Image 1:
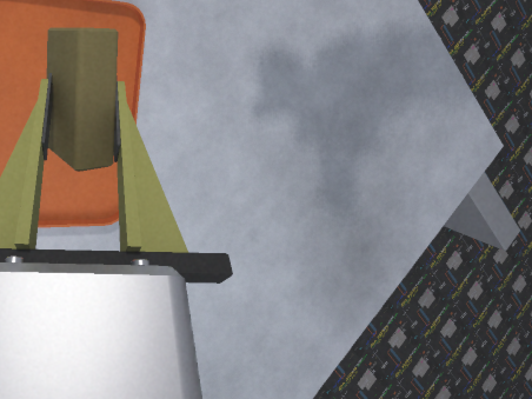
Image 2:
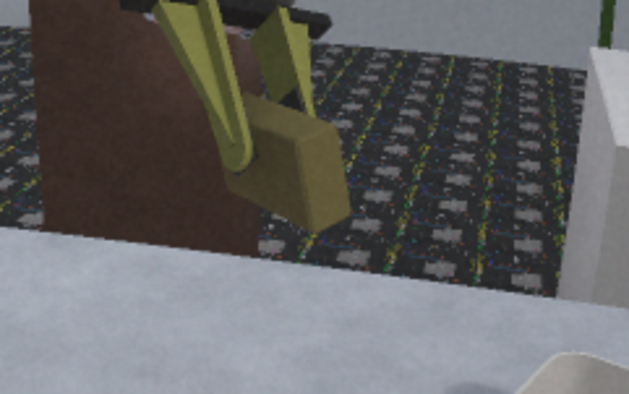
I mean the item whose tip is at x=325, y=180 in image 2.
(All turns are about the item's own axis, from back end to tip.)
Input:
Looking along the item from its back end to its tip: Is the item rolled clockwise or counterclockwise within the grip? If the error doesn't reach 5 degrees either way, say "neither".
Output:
clockwise
